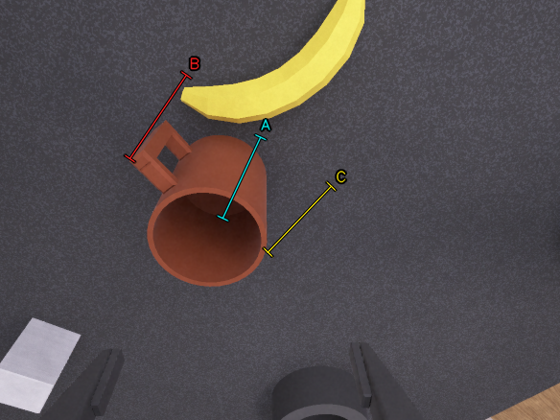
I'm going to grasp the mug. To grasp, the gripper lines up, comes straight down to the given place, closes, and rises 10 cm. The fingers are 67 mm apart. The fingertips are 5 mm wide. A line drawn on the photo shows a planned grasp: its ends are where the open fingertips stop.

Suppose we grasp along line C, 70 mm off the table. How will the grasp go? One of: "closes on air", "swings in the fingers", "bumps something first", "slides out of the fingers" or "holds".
closes on air
